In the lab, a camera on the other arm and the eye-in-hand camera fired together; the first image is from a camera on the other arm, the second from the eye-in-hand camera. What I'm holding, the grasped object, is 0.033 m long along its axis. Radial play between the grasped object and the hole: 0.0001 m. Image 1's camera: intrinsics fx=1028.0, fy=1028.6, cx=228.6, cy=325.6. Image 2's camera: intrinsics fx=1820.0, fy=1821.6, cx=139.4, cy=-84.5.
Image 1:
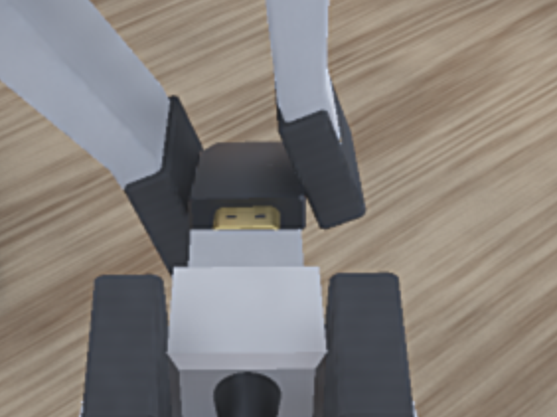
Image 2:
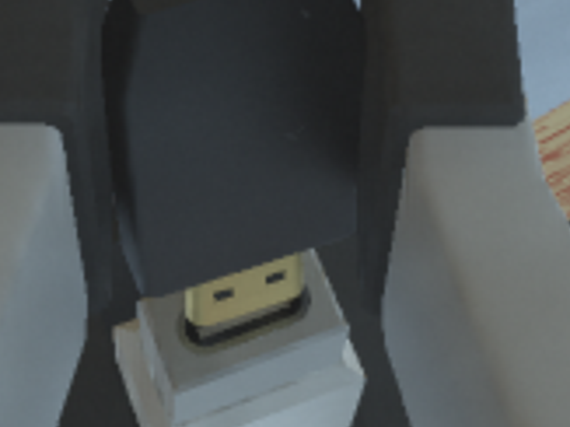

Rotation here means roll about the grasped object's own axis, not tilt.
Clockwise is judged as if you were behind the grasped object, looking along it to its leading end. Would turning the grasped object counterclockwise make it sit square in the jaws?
no

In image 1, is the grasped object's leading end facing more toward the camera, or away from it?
toward

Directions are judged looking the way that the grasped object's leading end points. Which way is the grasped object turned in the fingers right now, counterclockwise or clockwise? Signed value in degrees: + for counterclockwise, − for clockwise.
20.4
